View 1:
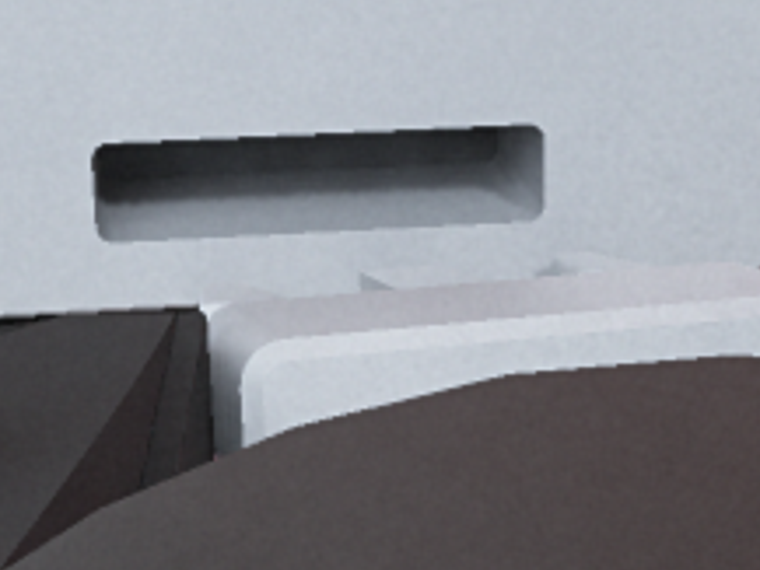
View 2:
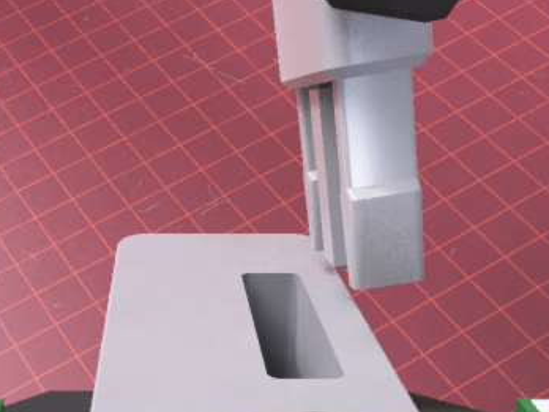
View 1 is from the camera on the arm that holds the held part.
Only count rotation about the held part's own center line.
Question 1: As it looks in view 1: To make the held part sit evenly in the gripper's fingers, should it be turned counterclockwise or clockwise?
Clockwise
